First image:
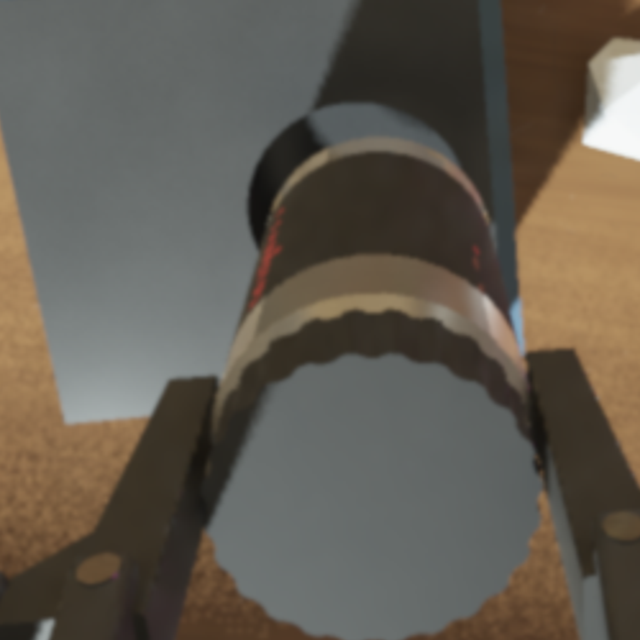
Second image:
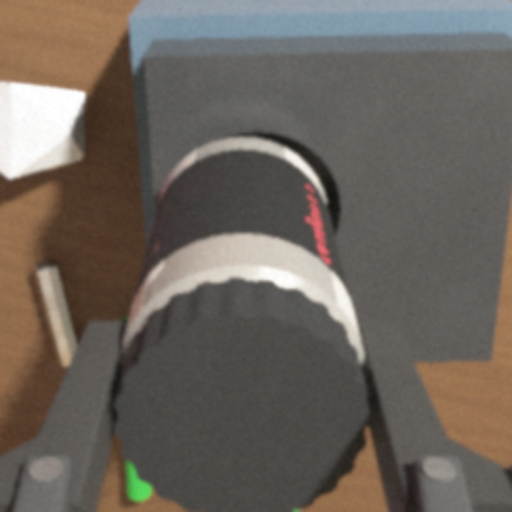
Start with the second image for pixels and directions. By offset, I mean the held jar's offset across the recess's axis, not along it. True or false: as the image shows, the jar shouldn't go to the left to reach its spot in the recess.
True

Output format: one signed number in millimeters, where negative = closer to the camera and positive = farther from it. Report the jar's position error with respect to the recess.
-3.3

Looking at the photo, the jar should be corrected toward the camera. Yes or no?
No
